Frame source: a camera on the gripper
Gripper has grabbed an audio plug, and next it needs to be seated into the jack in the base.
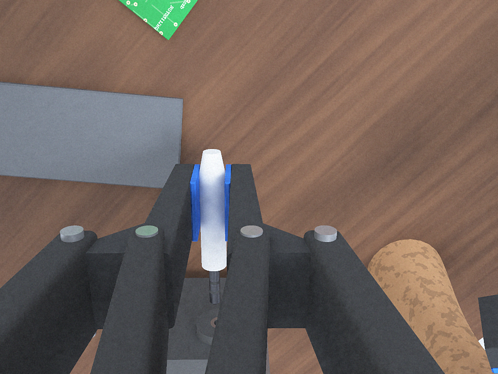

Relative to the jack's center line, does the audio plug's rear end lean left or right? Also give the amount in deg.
0.0°
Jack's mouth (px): (220, 322)
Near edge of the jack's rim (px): (220, 326)
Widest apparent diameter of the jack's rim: 12 px
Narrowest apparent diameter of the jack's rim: 7 px
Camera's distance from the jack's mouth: 17.1 cm
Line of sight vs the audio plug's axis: 55.6°
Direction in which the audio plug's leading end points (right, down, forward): [-0.01, 0.93, 0.36]
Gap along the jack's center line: 8.4 mm
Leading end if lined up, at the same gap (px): (219, 301)
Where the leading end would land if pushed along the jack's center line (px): (215, 323)
